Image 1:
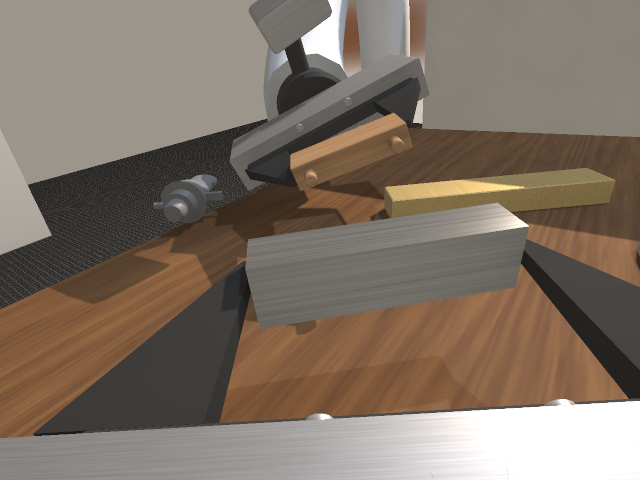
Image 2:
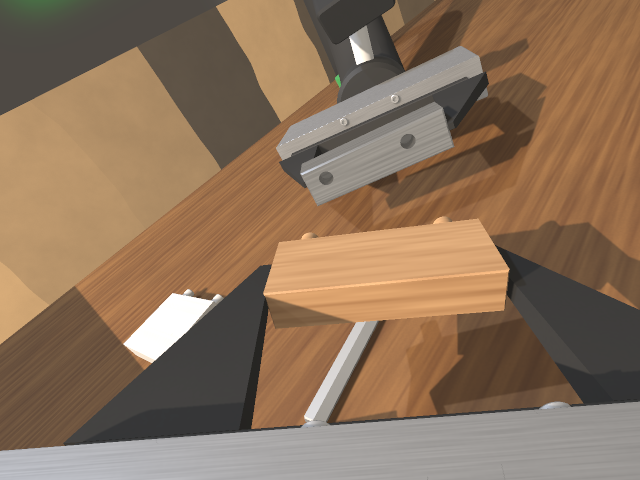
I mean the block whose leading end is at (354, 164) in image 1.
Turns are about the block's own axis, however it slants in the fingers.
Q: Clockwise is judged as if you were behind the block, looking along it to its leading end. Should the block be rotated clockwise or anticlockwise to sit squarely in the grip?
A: Clockwise

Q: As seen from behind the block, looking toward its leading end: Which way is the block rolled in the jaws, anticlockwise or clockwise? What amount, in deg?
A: Anticlockwise, 5°

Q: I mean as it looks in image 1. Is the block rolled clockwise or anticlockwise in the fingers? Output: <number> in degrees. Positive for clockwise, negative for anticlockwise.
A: 5

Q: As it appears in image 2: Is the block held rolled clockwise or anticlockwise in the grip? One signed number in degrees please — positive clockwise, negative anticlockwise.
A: -5
